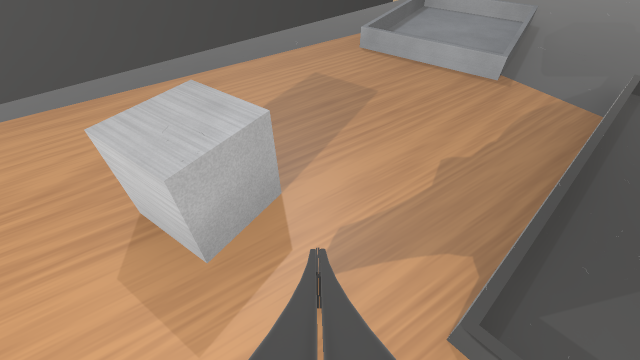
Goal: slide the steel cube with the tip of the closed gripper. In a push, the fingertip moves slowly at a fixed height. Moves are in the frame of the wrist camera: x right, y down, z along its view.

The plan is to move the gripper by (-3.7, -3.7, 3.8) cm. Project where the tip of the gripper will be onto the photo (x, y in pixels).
(258, 186)

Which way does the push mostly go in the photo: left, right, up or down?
up

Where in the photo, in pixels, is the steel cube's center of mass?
(198, 166)

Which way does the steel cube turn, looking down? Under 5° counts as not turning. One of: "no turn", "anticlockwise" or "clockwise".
anticlockwise
